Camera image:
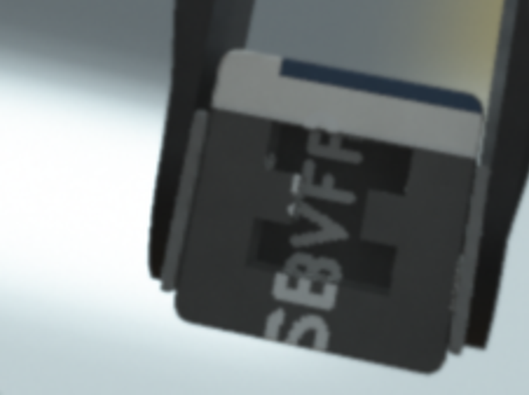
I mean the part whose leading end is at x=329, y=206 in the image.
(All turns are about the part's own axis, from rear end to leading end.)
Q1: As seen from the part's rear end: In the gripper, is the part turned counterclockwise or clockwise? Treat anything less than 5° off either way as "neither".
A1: neither
